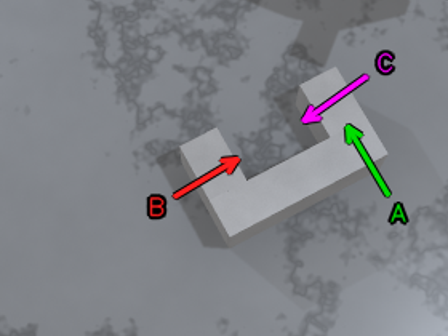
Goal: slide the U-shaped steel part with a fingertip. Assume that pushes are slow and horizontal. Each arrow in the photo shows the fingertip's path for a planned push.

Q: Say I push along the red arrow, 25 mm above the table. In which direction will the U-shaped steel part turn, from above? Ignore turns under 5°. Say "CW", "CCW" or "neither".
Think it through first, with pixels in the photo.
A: The push goes from (175, 196) to (236, 159).
In the photo, it goes mostly right.
The center of mass is at (286, 166). Projected to the push's height, it's at (287, 162).
The push's line passes above the center of mass.
Pushing right, above the center of mass, turns it clockwise.
Answer: CW
